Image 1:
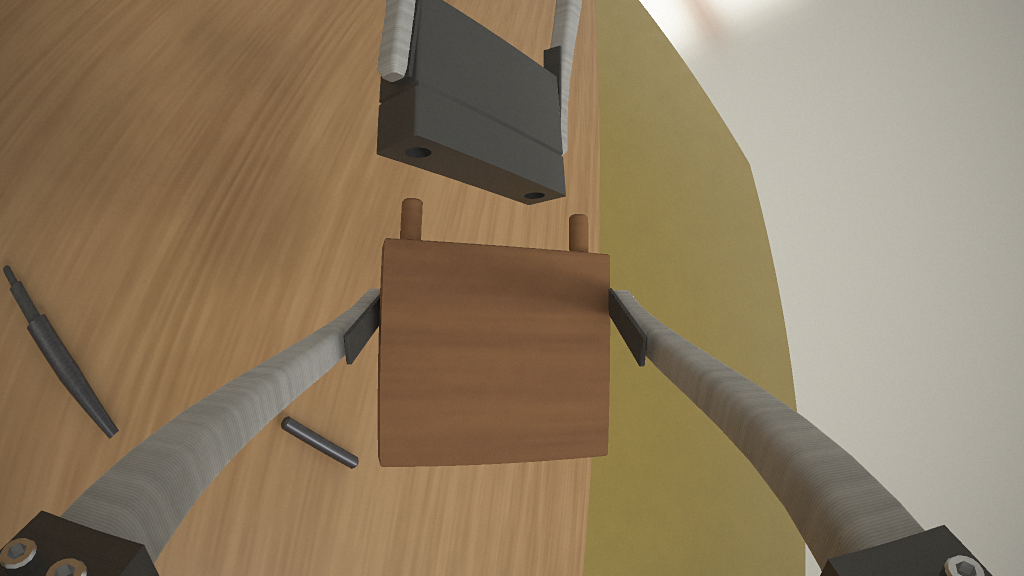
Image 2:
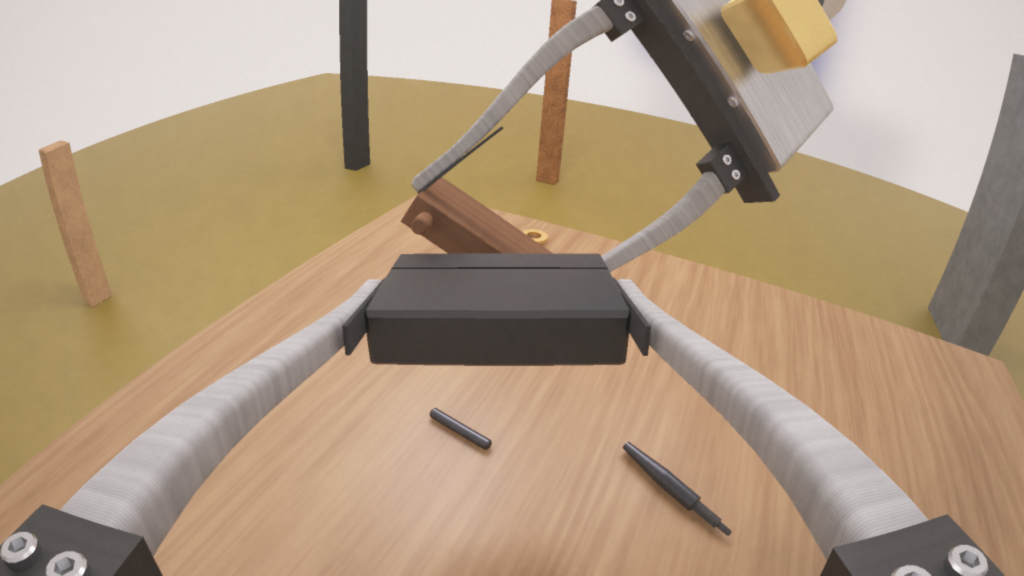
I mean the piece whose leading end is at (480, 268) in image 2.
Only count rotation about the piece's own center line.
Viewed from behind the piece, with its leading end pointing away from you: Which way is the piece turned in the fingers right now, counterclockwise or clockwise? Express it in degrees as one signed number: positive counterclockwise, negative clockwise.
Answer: -17
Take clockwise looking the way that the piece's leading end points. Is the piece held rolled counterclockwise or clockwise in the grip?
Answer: clockwise
